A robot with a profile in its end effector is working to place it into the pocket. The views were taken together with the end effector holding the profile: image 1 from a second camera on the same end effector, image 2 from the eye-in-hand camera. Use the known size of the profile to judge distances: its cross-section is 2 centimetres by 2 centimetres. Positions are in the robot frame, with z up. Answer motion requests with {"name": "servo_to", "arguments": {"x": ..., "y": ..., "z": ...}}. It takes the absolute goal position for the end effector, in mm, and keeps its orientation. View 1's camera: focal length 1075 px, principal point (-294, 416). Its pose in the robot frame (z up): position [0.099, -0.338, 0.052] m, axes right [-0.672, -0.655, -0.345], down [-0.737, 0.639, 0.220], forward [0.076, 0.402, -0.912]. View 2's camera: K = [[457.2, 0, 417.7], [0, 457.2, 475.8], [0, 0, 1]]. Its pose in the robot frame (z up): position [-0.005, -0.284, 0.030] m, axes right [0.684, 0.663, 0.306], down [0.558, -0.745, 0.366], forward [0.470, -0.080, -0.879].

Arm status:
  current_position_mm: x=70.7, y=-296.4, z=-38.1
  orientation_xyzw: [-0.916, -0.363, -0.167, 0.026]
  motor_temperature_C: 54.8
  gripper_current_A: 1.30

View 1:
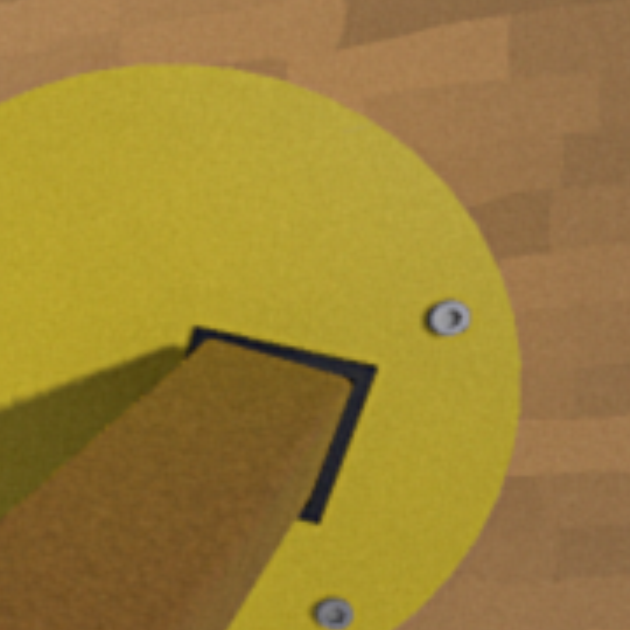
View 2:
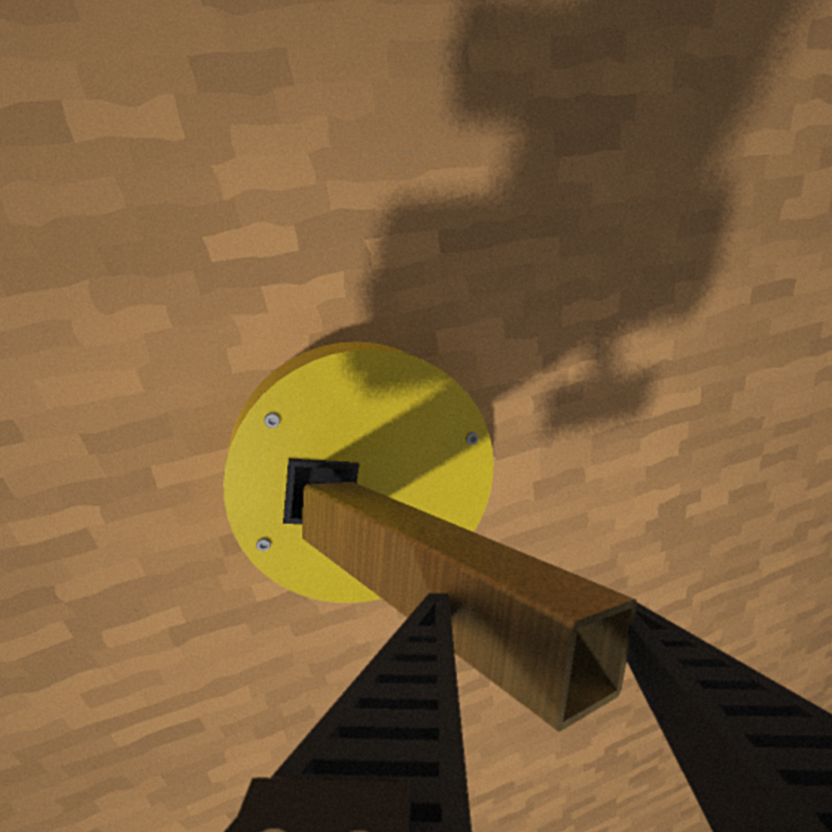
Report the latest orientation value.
[-0.916, -0.363, -0.167, 0.026]
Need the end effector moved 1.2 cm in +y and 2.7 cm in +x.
{"name": "servo_to", "arguments": {"x": 97.7, "y": -284.4, "z": -38.1}}
